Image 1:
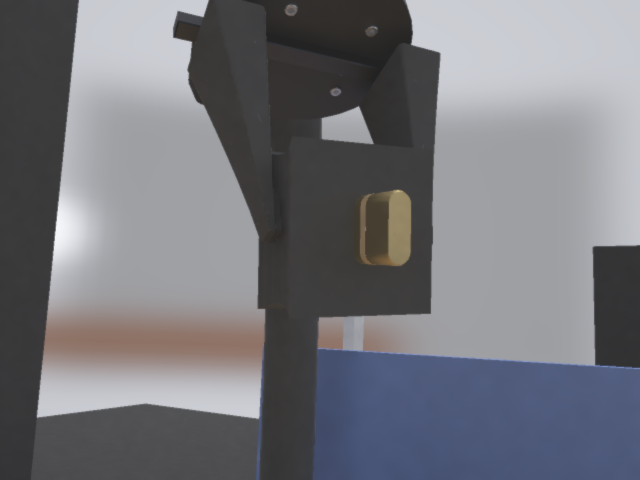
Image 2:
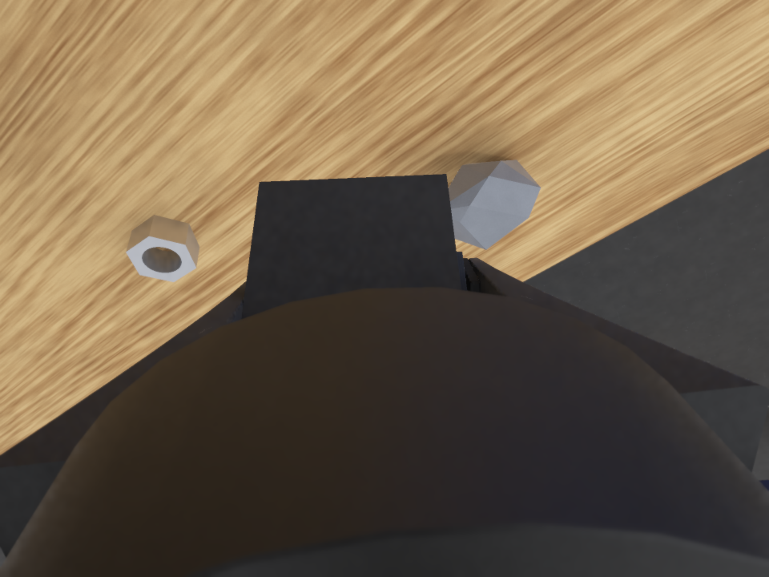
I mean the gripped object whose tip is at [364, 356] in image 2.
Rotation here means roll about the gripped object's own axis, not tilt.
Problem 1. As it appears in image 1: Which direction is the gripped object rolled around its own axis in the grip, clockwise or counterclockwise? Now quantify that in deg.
4.2° counterclockwise
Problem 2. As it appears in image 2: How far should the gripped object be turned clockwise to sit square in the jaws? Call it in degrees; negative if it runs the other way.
-4.2
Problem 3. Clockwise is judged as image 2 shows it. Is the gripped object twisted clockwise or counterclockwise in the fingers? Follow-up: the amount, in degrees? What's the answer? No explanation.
4.2° clockwise
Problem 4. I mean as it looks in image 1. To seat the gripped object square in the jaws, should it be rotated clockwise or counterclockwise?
Clockwise
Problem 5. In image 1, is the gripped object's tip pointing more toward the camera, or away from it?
Toward
